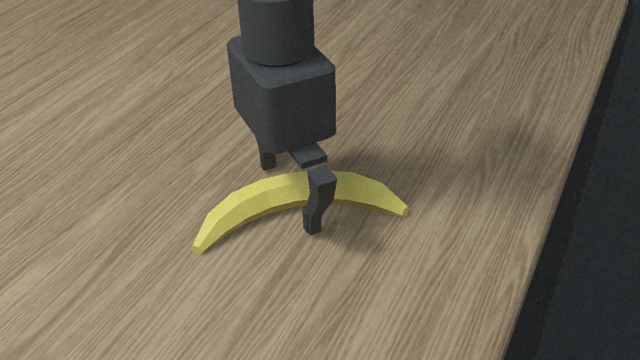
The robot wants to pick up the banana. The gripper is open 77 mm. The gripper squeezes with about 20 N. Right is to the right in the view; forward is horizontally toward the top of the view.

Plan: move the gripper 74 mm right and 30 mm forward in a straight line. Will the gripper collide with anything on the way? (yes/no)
yes
